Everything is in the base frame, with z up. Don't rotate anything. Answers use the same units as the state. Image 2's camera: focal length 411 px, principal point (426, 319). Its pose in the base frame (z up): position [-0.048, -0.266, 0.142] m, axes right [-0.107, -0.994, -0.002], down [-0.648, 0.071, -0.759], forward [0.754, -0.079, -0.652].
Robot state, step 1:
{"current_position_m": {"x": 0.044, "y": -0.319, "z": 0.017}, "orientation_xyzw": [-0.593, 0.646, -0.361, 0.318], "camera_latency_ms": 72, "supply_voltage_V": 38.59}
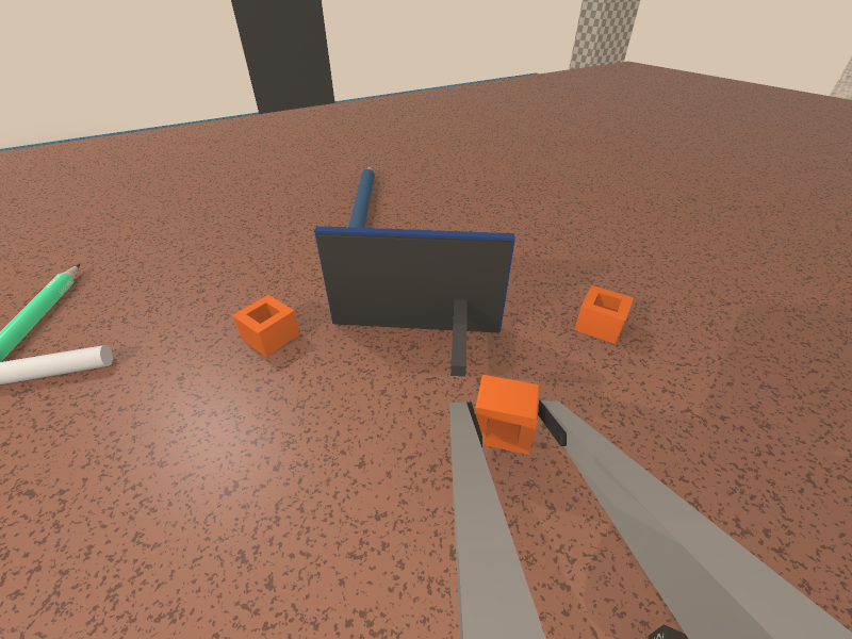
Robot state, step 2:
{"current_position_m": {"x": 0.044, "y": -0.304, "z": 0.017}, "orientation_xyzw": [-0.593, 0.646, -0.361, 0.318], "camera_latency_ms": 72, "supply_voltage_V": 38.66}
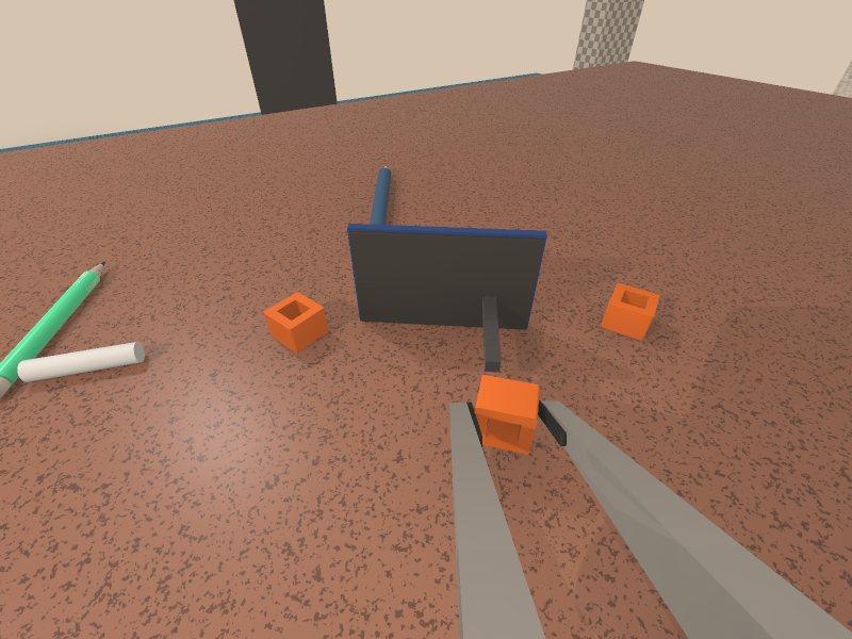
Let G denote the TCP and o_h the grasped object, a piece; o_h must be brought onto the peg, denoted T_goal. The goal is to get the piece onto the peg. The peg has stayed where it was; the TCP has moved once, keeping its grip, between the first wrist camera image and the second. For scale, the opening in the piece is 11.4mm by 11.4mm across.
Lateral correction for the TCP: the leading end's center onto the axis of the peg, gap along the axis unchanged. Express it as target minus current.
{"x": 0.001, "y": 0.005, "z": 0.000}
